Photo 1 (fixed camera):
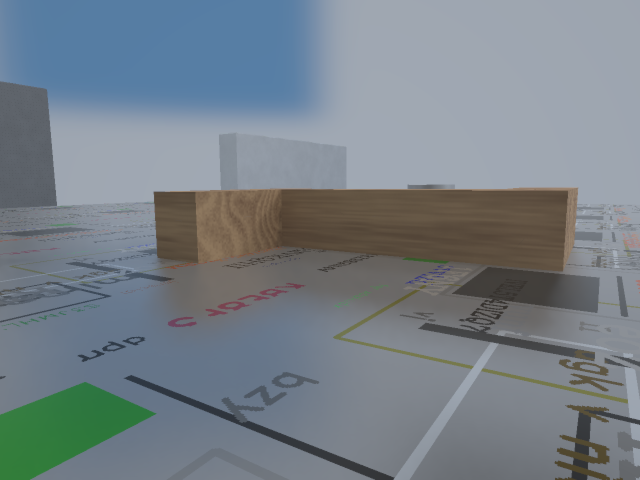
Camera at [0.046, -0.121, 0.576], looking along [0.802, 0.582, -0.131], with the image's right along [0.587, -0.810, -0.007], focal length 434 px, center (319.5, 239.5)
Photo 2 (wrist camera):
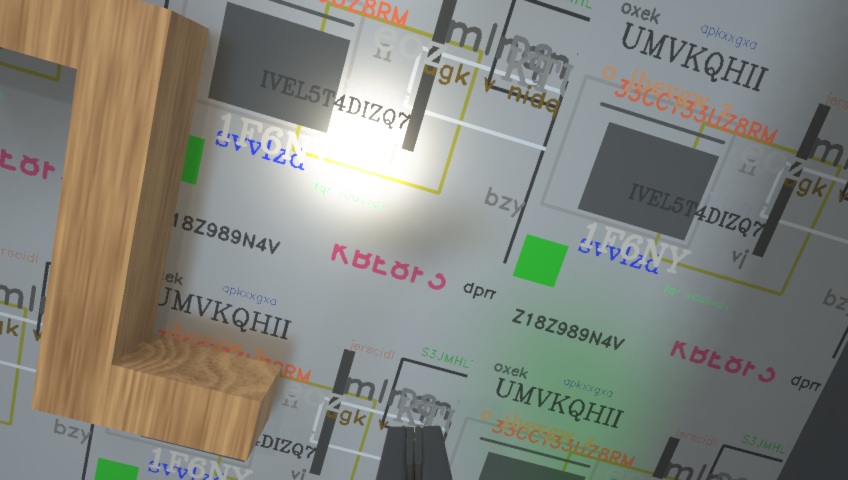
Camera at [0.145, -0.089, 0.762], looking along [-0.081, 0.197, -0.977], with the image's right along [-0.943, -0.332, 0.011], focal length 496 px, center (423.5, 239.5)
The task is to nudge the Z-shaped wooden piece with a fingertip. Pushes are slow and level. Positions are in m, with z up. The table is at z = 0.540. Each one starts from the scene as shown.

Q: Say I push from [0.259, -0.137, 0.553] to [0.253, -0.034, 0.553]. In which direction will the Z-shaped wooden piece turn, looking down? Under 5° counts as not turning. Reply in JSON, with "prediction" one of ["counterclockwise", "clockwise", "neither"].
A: {"prediction": "neither"}

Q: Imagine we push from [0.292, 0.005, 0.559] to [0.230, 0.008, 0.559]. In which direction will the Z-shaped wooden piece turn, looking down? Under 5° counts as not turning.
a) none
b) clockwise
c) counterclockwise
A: c

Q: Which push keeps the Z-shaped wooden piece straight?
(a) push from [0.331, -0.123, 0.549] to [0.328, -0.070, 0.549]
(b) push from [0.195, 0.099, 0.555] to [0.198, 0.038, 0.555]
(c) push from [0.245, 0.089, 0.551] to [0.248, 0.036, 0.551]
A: (c)

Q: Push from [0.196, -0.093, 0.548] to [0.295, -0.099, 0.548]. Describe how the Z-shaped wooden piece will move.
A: It slides, and turns counterclockwise by about 25° (seen from above).

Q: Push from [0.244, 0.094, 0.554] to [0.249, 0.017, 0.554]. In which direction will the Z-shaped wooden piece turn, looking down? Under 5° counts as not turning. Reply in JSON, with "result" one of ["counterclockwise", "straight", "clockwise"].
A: {"result": "straight"}

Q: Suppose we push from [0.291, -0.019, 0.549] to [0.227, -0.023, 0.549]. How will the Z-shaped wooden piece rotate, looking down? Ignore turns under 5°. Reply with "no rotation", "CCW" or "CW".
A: CW

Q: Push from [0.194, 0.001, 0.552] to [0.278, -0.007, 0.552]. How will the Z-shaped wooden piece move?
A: It slides, and turns clockwise by about 15° (seen from above).
